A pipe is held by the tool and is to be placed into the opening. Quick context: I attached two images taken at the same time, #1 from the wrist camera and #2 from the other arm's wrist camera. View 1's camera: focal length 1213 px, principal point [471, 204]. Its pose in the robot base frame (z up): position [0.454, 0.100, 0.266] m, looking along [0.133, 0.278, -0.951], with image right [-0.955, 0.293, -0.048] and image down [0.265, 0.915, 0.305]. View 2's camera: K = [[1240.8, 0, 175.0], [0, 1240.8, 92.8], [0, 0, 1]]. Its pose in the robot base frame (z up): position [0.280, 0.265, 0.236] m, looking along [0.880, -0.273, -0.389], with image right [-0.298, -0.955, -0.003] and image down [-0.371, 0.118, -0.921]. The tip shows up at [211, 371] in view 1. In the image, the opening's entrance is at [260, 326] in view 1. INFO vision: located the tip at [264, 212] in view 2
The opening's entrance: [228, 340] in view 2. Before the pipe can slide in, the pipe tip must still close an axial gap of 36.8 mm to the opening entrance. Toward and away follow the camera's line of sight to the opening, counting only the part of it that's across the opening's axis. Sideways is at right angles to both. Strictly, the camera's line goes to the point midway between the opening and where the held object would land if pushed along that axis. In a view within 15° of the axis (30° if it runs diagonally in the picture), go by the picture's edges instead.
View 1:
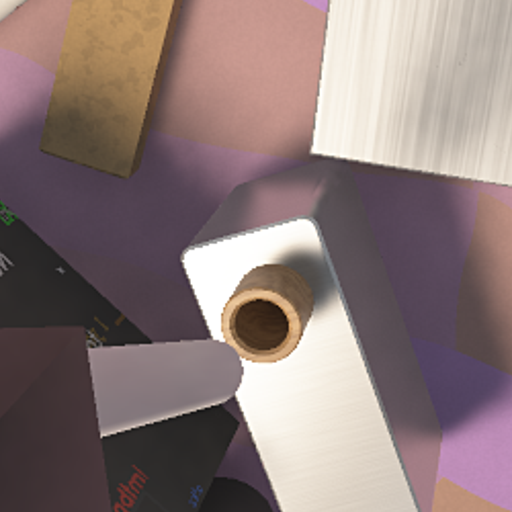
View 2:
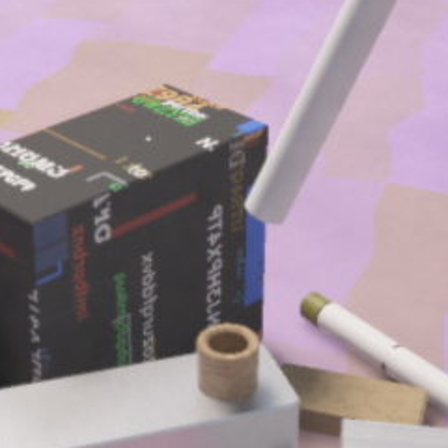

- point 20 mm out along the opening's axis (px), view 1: [236, 372]
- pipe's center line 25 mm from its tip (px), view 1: [163, 380]
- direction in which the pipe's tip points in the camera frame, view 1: [0.05, 0.09, 0.99]
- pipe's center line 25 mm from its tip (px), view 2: [308, 125]
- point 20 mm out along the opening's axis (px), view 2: [229, 272]
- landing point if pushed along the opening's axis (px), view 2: [261, 341]
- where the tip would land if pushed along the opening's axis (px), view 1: [260, 286]
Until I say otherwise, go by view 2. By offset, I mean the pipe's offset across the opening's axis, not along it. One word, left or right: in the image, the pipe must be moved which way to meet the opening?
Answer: left
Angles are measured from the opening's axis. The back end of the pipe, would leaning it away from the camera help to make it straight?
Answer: No
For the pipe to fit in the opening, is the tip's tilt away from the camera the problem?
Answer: No
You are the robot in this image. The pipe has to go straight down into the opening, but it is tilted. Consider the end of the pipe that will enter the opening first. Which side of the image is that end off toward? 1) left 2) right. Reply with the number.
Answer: 1
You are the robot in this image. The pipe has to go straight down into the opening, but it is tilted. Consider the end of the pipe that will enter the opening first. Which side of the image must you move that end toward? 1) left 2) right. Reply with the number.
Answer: 2
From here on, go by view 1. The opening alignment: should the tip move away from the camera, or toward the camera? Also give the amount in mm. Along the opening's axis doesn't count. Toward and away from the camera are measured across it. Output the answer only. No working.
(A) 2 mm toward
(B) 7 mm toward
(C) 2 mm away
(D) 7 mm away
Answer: D
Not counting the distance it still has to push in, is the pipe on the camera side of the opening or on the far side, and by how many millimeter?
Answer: On the camera side, 7 mm.
